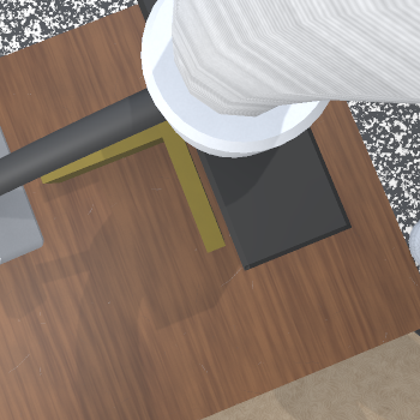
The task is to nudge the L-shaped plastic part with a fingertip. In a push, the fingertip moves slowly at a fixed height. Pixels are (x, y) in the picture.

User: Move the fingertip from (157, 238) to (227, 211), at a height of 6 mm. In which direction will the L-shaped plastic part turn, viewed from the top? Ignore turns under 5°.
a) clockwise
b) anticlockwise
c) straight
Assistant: b
